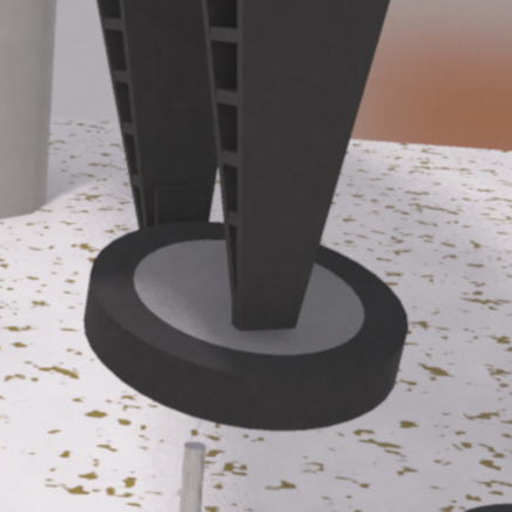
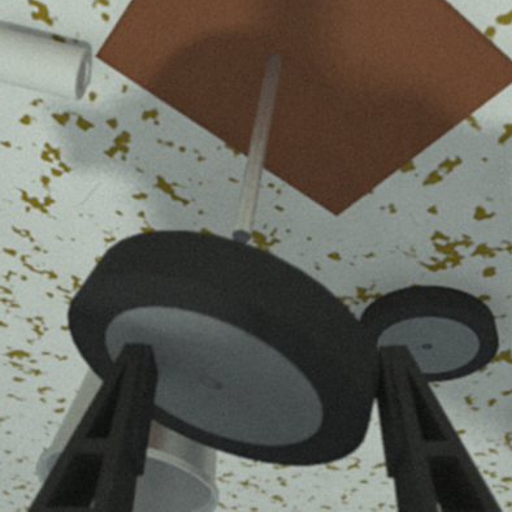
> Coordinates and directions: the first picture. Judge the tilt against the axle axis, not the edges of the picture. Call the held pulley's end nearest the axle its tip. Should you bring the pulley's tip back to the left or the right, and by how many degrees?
The right, 5°
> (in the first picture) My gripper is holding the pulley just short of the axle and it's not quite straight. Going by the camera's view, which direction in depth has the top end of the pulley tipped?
Toward the camera
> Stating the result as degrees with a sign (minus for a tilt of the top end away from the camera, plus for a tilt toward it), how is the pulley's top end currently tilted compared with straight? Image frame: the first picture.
+11°
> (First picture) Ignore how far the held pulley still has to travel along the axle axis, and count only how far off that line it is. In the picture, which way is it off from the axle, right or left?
right
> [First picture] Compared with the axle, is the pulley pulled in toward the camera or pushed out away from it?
Pushed out
